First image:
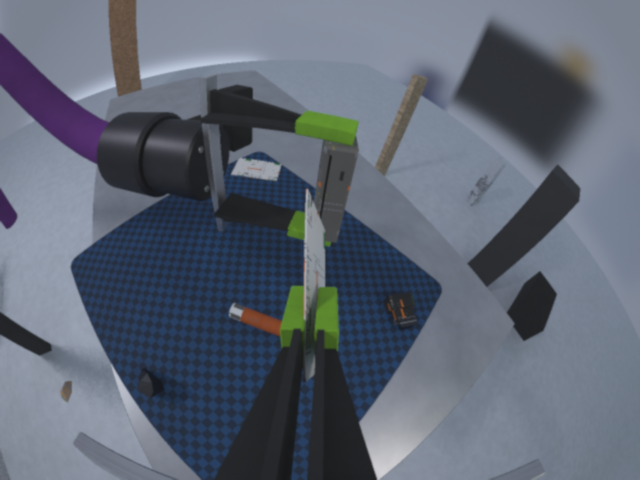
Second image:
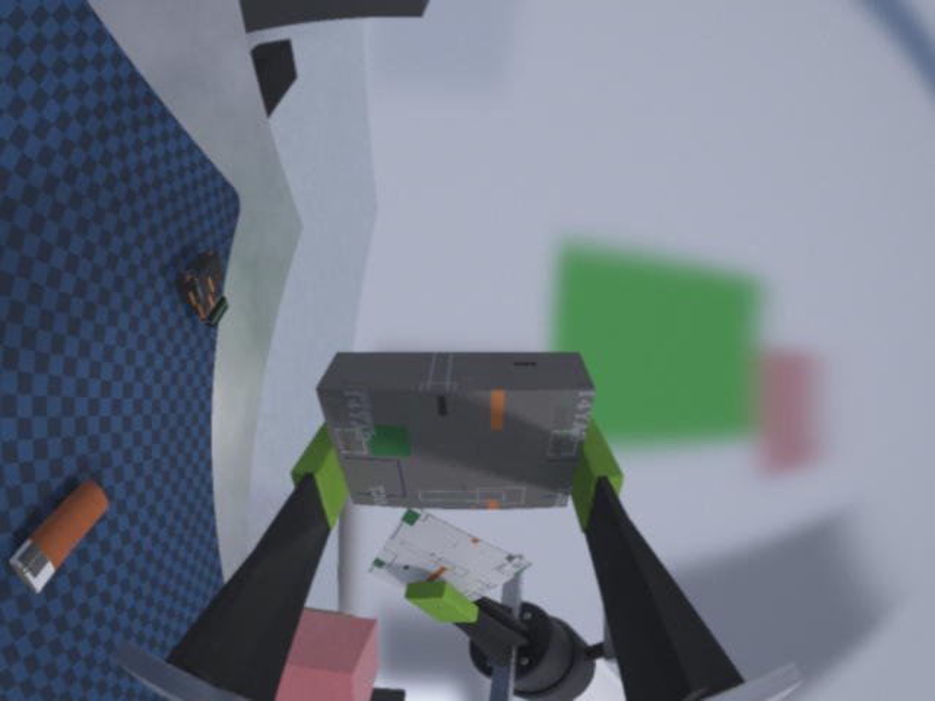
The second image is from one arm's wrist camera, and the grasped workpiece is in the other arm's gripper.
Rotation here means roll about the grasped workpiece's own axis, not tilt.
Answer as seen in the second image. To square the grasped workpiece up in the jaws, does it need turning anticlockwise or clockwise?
anticlockwise

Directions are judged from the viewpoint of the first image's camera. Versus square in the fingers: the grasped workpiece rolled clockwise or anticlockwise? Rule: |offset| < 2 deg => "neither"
anticlockwise
